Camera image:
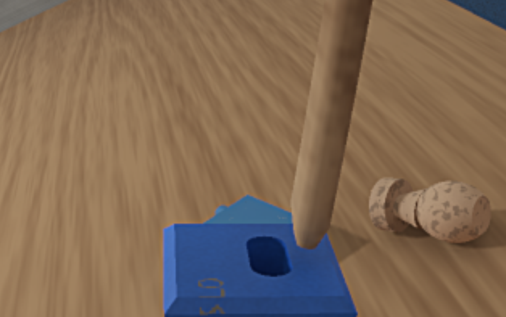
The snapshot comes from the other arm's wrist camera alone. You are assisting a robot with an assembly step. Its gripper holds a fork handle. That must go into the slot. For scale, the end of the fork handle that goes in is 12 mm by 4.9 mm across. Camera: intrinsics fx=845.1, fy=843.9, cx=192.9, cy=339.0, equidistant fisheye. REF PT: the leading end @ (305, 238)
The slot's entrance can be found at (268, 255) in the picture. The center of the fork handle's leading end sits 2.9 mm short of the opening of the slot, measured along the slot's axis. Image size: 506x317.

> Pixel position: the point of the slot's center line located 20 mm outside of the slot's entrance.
(275, 128)
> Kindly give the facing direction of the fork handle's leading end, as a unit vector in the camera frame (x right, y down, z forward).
[-0.11, 0.84, 0.53]
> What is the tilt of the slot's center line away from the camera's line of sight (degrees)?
63.1°
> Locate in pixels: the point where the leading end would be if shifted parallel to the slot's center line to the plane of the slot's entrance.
(303, 255)
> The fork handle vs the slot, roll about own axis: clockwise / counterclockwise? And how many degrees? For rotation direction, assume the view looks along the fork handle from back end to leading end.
Clockwise, 1.7°
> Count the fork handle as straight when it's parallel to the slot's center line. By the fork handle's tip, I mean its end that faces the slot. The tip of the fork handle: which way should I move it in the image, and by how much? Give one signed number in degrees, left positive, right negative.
-5.7°
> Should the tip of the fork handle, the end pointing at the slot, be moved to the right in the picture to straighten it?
Yes
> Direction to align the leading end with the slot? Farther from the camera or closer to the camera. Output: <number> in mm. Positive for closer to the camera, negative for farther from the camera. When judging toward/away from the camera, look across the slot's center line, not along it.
0.8
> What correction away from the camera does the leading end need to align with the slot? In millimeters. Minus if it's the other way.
-0.8
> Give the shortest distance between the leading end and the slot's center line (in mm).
5.3 mm
